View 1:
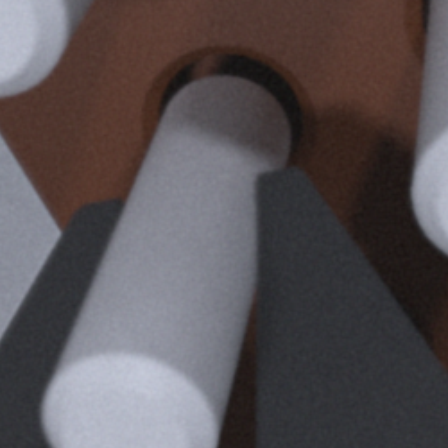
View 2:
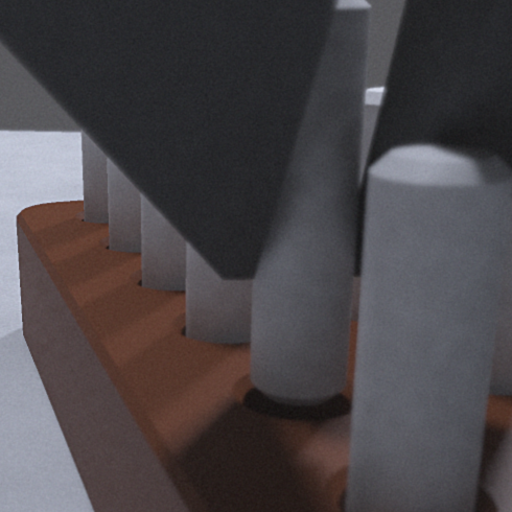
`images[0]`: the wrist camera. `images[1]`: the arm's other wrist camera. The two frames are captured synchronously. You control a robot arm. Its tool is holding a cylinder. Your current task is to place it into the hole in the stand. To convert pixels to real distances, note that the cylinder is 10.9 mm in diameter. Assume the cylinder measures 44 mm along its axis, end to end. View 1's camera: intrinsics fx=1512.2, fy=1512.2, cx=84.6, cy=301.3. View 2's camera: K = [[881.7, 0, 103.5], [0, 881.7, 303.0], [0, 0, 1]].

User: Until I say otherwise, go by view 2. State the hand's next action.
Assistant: It's lined up and straight, so guide it straight in.
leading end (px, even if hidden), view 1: (228, 128)
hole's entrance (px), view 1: (227, 127)
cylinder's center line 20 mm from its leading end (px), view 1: (188, 246)
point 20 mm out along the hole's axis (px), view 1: (188, 245)
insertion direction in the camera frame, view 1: [0.22, -0.53, 0.82]
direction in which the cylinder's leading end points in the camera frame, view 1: [0.22, -0.53, 0.82]
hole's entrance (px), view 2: (296, 392)
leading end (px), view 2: (297, 391)
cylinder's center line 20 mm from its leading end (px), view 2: (304, 223)
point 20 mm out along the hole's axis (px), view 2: (304, 225)
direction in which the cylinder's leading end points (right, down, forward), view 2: [0.03, 0.95, 0.32]
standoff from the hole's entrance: 0.2 mm
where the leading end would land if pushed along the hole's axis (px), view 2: (297, 392)
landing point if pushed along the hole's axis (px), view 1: (228, 127)
